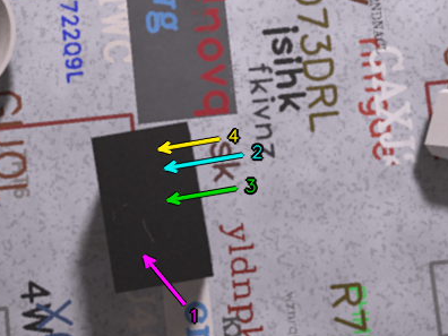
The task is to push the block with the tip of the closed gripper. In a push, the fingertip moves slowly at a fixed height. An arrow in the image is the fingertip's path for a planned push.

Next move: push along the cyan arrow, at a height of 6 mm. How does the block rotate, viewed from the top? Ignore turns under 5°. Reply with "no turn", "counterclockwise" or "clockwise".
counterclockwise
